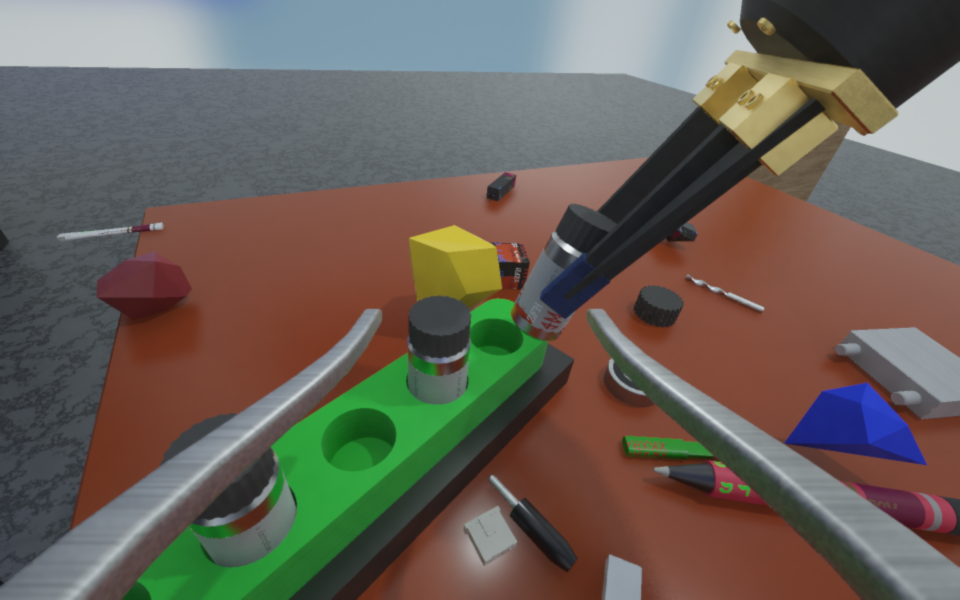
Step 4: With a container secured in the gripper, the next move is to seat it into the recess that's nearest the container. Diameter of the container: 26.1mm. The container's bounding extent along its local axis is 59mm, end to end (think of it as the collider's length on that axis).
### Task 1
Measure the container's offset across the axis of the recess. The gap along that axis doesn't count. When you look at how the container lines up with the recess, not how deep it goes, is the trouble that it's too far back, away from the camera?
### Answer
No
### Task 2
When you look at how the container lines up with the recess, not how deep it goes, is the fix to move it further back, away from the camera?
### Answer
Yes
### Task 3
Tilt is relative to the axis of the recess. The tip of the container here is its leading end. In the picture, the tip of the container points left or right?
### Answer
left
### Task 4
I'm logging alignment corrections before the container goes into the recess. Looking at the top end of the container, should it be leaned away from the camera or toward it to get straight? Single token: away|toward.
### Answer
toward
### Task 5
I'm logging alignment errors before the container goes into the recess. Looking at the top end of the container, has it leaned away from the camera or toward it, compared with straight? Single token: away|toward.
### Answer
away
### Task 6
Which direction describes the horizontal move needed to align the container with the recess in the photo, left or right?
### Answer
Left
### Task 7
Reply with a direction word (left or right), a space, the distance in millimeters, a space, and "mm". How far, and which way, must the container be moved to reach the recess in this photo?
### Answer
left 17 mm
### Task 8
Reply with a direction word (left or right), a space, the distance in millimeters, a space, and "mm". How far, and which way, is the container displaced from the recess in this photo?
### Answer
right 17 mm
